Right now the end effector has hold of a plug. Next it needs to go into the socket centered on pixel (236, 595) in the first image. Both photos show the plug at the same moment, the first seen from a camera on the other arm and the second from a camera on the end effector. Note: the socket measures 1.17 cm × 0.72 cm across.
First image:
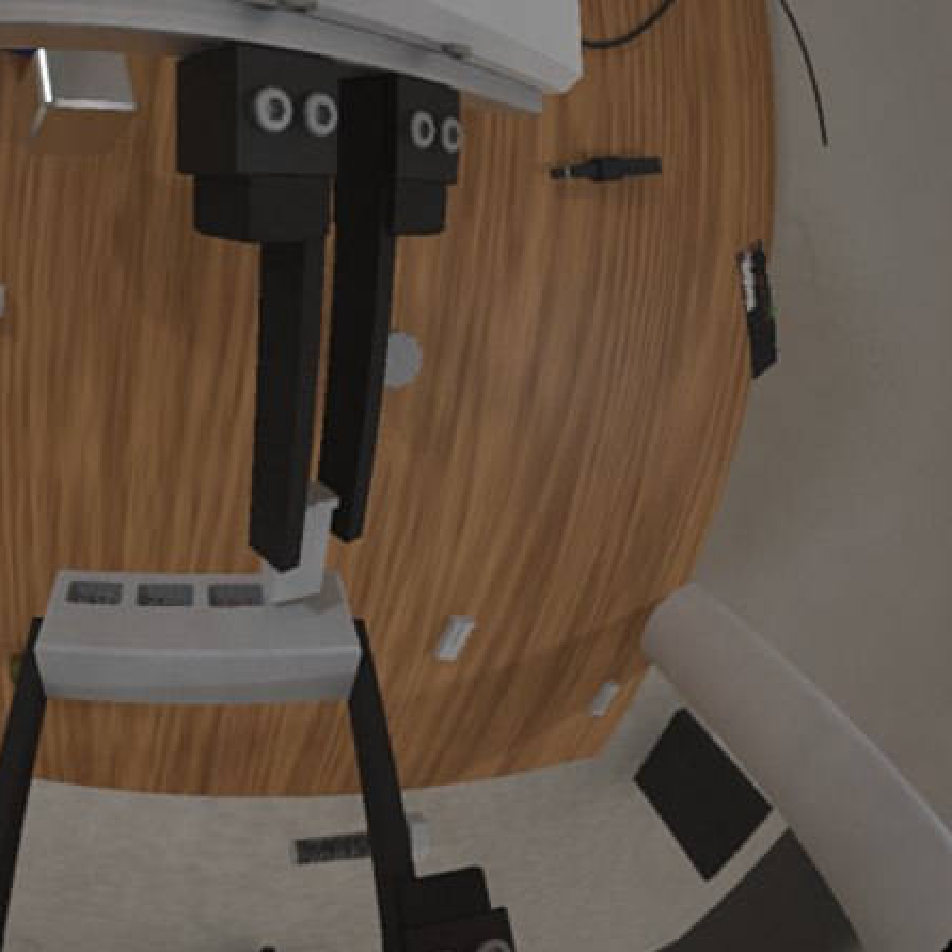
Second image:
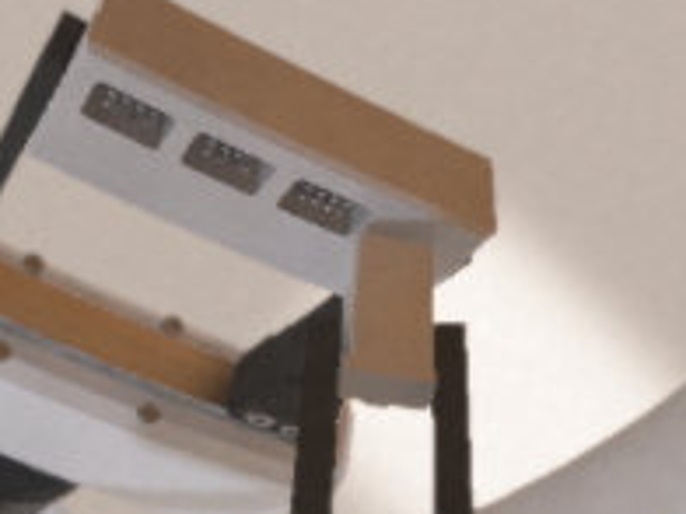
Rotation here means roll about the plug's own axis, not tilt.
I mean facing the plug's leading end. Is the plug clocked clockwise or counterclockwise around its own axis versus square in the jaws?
Counterclockwise
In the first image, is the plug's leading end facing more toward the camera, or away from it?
Away
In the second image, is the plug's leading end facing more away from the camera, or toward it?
Away
